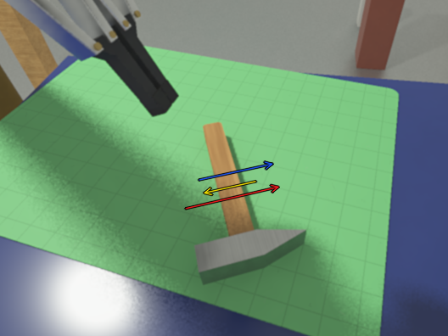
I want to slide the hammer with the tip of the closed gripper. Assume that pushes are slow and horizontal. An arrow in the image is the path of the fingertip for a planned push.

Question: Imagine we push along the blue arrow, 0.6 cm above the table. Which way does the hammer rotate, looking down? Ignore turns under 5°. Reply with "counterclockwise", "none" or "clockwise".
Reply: clockwise
